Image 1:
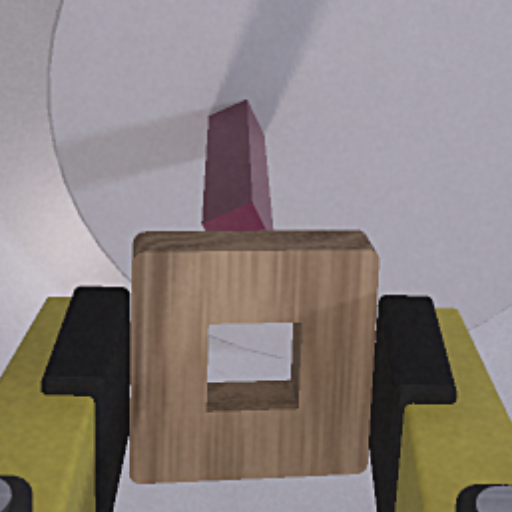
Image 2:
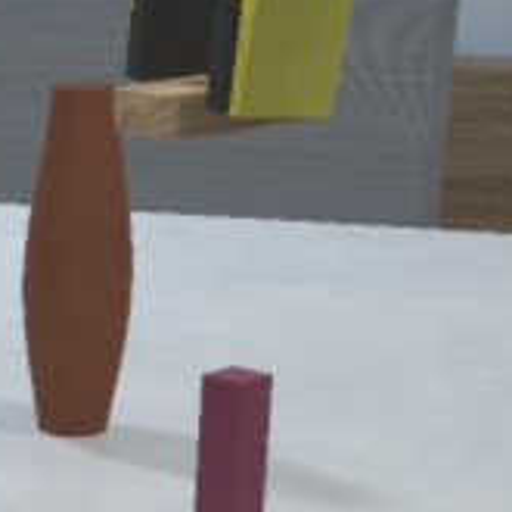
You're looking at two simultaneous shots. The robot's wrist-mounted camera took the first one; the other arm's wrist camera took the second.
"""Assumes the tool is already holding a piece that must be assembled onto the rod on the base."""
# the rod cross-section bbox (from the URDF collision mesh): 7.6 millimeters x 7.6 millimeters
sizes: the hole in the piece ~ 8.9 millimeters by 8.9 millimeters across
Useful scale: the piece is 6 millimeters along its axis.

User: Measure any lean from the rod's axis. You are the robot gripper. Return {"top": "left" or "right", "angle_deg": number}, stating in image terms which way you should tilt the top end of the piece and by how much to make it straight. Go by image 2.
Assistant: {"top": "right", "angle_deg": 6}
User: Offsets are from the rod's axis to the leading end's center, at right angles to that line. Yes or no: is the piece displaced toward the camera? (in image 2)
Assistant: Yes
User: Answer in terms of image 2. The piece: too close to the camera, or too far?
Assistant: Too close
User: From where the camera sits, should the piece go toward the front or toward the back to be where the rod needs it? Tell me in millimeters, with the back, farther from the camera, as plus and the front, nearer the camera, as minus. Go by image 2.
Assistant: +2 mm
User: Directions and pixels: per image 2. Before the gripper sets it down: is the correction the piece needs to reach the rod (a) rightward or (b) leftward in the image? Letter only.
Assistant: a
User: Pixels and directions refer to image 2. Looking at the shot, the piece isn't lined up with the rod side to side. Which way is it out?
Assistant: Left
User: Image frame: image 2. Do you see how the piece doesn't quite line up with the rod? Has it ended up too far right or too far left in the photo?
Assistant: It's ended up too far left.
